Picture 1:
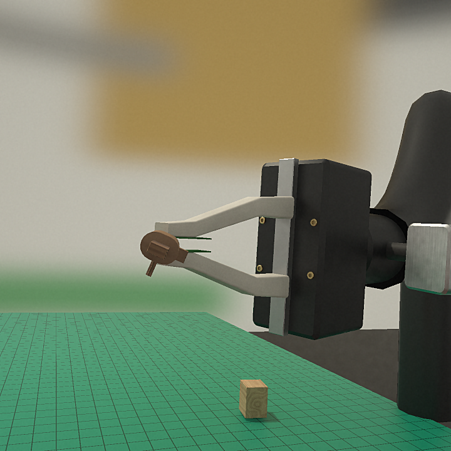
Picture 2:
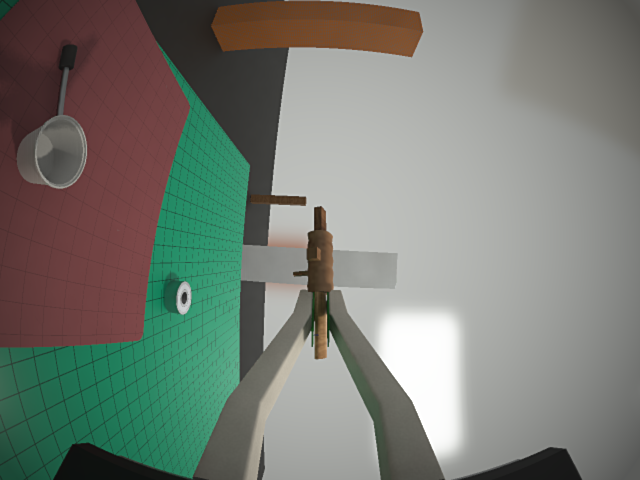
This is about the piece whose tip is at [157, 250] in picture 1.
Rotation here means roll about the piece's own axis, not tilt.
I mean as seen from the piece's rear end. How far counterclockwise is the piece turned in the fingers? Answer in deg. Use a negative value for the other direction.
20.4
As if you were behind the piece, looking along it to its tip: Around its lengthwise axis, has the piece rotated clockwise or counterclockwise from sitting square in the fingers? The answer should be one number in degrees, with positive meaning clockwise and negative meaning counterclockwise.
-20.4
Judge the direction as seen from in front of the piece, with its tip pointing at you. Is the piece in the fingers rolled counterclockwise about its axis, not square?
No
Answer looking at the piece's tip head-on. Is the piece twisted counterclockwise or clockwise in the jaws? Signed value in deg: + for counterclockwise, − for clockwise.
-20.4
